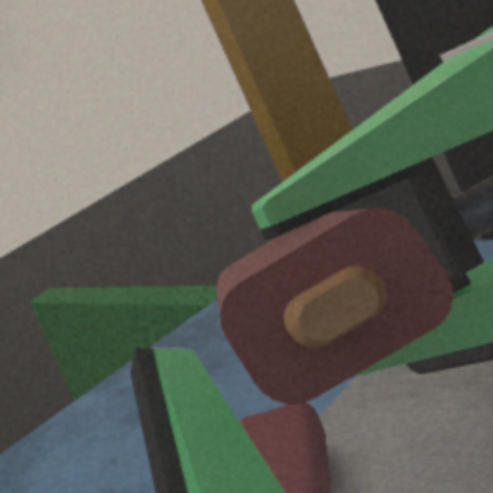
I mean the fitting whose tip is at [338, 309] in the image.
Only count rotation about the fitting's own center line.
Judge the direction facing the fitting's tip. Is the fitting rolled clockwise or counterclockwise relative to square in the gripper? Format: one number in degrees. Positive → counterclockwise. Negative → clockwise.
9
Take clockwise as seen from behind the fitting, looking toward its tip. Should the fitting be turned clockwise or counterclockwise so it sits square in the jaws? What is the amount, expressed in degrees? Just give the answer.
counterclockwise, 9°
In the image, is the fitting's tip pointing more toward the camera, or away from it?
toward
